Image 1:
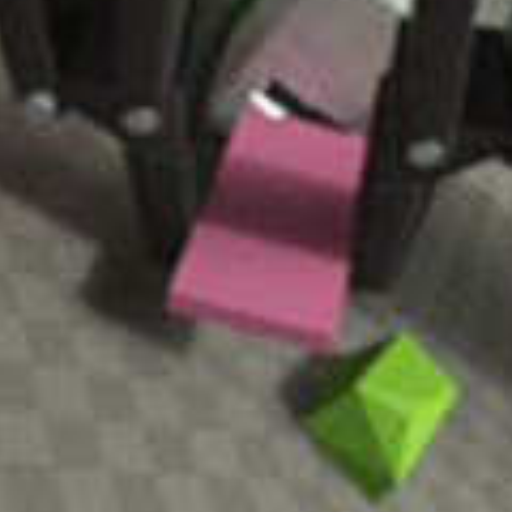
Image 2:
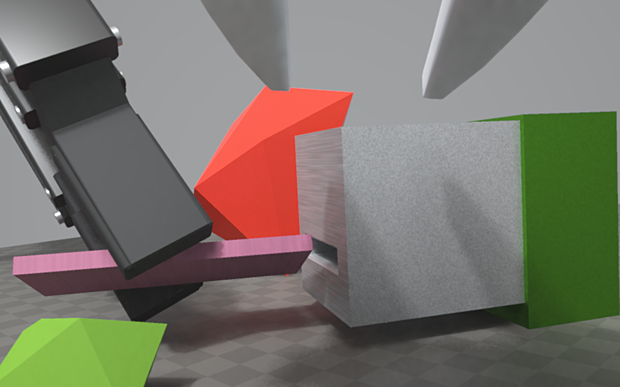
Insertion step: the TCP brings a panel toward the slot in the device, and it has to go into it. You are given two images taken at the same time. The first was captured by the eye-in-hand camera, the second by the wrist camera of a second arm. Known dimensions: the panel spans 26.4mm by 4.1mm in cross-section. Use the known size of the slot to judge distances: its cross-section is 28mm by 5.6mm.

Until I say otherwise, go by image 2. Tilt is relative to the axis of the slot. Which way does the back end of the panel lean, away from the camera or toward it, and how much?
Away from the camera, 4 degrees.
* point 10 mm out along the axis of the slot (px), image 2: x=283, y=255
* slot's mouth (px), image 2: x=319, y=252
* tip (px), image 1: x=303, y=130
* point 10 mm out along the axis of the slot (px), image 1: x=313, y=148
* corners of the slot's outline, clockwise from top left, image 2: x=305, y=235, x=336, y=249, x=337, y=272, x=306, y=254
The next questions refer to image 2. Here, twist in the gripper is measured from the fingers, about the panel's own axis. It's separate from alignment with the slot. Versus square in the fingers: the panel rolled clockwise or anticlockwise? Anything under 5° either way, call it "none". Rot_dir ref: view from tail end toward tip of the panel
clockwise
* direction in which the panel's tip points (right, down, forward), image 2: [0.98, -0.06, 0.21]
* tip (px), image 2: x=303, y=255
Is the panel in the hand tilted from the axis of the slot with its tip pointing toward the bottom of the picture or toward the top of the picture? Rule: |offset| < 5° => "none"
none
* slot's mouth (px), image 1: x=315, y=125
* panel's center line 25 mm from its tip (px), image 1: x=288, y=188
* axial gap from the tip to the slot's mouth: 3.9 mm
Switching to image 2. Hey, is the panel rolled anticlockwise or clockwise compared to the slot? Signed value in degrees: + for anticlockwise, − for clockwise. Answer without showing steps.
+24
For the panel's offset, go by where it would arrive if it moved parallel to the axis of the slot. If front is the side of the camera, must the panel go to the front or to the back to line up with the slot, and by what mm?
To the front, 2.4 mm.
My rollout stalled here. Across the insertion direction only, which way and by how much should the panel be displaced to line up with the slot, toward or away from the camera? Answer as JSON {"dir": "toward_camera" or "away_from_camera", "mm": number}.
{"dir": "toward_camera", "mm": 2.4}
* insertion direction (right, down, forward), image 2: [0.96, -0.07, 0.28]
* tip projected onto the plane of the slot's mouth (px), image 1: x=305, y=121
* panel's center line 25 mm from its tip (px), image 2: x=209, y=263
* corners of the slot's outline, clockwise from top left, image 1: x=271, y=78, x=374, y=152, x=358, y=169, x=255, y=97
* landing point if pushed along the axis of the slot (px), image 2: x=317, y=253
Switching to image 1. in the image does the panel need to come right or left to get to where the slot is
right
